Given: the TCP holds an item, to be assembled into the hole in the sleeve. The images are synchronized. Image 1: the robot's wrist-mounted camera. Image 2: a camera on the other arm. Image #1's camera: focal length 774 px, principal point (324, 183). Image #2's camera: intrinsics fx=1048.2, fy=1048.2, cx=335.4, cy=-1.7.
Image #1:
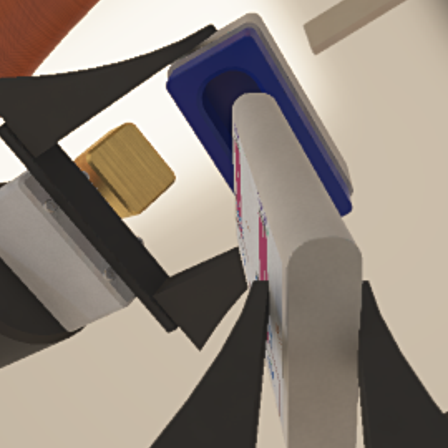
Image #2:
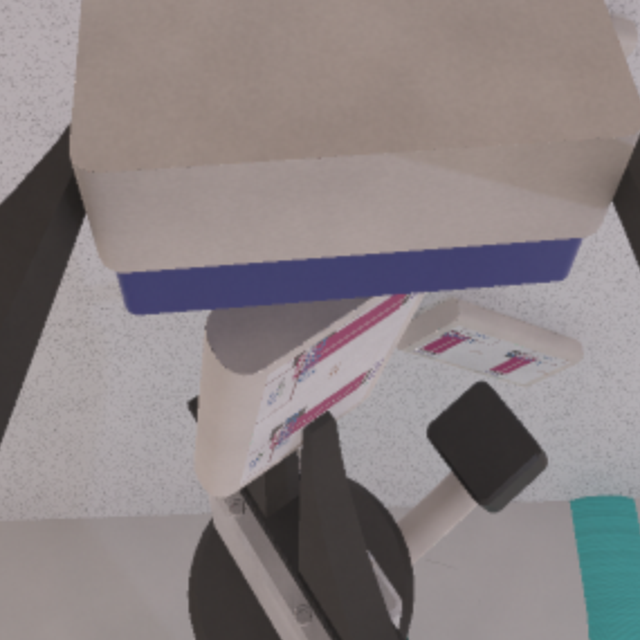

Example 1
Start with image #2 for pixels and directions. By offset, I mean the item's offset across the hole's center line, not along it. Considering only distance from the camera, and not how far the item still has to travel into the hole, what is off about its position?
It is too close to the camera
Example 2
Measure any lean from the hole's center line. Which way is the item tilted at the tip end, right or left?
Right
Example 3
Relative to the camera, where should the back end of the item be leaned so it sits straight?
Toward the camera
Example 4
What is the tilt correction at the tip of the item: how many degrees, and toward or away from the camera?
6° away from the camera
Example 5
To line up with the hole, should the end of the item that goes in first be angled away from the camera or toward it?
away
